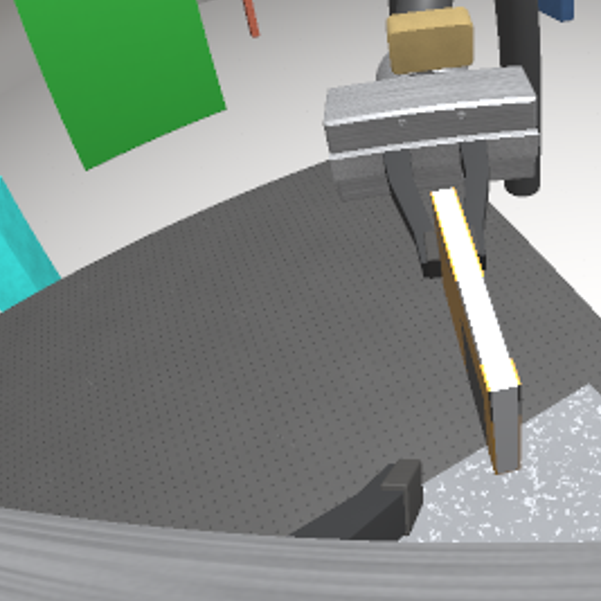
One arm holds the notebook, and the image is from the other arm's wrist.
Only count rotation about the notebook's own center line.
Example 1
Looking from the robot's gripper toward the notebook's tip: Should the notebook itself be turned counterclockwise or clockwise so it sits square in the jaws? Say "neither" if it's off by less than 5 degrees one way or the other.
neither
